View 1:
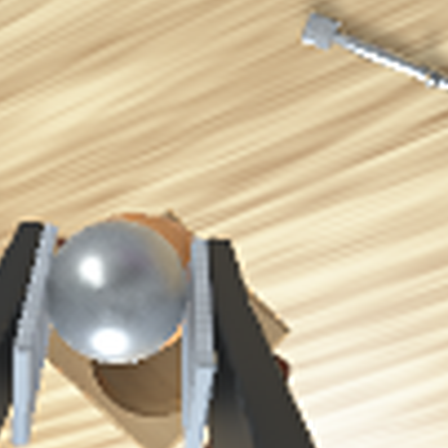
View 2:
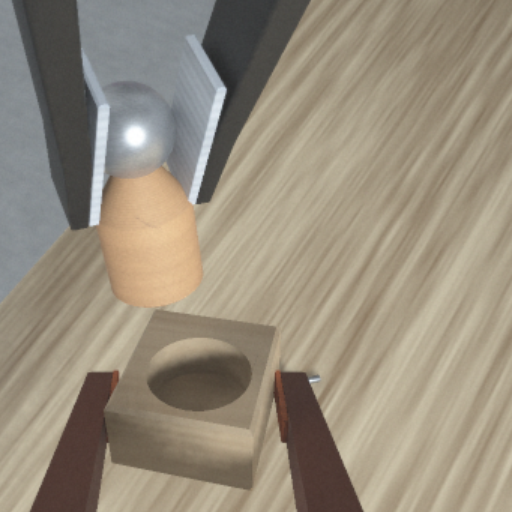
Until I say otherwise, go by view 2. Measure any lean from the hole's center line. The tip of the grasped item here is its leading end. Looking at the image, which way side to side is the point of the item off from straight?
Right

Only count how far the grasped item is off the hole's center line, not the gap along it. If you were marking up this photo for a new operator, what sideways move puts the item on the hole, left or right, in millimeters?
Right, 9.4 mm

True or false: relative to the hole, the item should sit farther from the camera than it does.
False

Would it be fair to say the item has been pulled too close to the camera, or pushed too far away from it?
pushed
